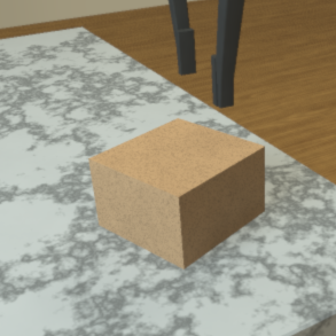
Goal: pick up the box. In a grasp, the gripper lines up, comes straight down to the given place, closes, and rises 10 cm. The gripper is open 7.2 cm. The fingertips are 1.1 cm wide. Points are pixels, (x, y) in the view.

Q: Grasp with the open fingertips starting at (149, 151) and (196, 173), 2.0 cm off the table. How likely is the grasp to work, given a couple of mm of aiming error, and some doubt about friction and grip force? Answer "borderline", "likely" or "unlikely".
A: unlikely
